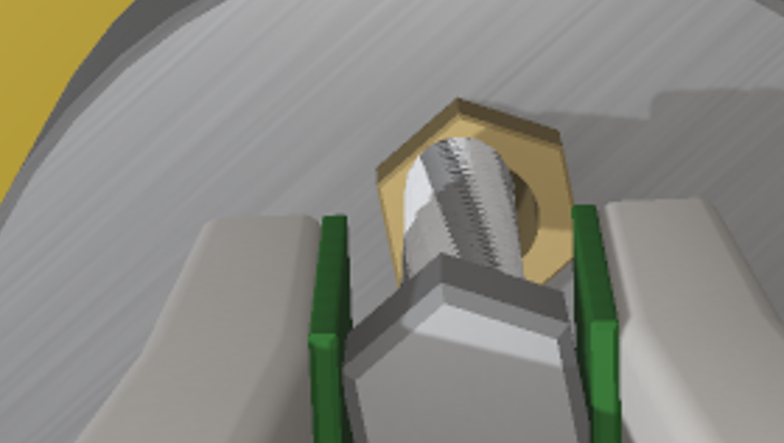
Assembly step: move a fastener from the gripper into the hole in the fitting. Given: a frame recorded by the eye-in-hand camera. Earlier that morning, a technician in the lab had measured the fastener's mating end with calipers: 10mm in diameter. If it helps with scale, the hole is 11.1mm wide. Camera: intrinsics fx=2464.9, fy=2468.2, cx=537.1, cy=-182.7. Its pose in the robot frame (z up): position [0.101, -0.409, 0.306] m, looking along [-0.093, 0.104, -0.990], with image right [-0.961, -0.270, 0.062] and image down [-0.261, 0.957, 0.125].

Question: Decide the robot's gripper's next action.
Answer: Shift the fastener 1.6 mm right and 5.2 mm away from the camera. Then push it straight in.

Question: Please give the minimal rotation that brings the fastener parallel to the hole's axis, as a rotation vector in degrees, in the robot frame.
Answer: [-1, -2, 0]

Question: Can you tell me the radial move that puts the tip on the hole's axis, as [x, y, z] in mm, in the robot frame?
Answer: [-3.5, 4.2, 0.0]

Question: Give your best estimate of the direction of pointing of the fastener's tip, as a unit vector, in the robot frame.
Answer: [-0.03, 0.02, -1.00]

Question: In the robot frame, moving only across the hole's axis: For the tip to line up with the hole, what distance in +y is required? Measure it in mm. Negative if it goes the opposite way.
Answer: 4.2
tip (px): x=459, y=188
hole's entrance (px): x=480, y=219
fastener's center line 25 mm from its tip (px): x=462, y=263
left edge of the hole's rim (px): x=421, y=227
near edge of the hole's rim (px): x=473, y=162
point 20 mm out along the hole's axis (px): x=489, y=286
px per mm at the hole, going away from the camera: 10.3
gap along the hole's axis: 6.9 mm
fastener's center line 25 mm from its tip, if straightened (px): x=468, y=272
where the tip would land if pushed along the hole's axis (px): x=457, y=168
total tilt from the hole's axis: 2.1°
